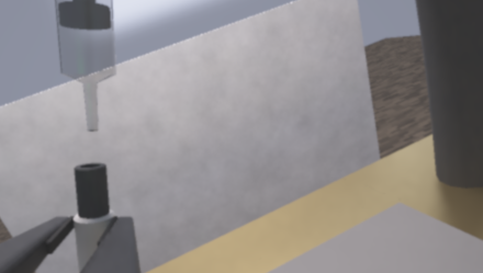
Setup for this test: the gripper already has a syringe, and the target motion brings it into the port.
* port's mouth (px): (90, 165)
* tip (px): (93, 130)
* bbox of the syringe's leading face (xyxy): [87, 129, 98, 131]
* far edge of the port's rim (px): (90, 163)
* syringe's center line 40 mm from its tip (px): (85, 9)
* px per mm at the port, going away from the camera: 0.6
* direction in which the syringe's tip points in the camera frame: [-0.01, 0.98, 0.21]
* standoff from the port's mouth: 11.9 mm
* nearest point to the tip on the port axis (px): (87, 131)
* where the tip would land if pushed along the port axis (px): (95, 163)
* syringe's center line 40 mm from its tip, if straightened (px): (83, 10)
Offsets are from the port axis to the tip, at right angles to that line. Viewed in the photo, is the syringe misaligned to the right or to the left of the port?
Right
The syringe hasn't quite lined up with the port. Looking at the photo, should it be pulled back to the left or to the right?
It should be pulled back to the left.
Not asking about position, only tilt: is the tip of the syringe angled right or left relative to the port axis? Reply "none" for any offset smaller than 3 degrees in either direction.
none
